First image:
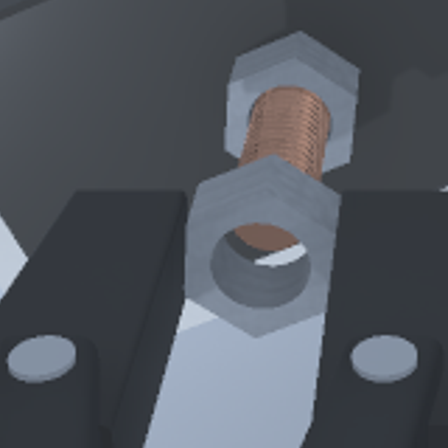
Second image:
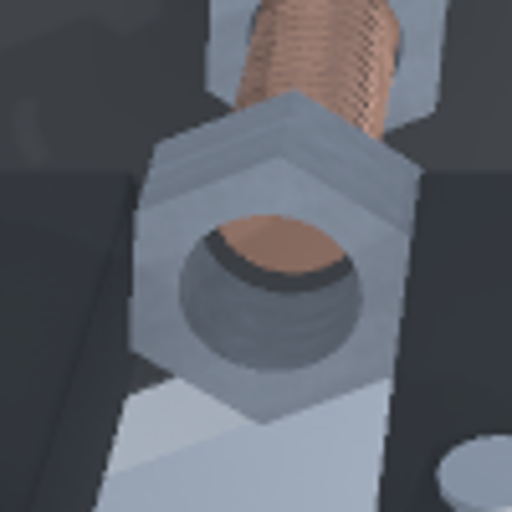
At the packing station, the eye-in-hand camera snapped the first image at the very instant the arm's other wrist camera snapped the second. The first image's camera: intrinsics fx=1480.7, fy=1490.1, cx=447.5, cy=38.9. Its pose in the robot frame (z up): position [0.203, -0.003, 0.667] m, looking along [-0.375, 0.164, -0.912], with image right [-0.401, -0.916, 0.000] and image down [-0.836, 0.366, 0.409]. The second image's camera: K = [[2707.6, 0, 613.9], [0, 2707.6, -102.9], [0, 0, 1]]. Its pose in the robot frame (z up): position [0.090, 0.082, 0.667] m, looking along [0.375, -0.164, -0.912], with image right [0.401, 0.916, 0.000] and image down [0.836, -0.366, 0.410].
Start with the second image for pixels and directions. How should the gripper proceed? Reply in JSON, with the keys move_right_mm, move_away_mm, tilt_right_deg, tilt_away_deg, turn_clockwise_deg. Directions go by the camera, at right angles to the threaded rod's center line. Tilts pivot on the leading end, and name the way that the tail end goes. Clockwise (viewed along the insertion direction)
{"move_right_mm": 0.1, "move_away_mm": 0.2, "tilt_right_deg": 0, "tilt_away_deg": 0, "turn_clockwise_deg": 0}
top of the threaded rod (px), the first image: (270, 215)
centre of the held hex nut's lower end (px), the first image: (269, 224)
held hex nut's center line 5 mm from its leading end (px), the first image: (262, 255)
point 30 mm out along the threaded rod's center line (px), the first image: (224, 433)
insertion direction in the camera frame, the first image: [0.00, -0.41, 0.91]
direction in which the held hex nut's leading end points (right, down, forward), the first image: [0.00, -0.41, 0.91]
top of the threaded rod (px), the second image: (289, 209)
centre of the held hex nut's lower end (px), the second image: (286, 218)
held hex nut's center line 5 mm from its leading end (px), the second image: (274, 273)
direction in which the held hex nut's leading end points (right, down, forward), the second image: [0.00, -0.41, 0.91]
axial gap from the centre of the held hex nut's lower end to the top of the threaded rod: 1 mm
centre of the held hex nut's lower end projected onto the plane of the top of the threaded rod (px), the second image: (289, 205)
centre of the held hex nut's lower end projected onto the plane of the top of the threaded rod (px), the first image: (270, 217)
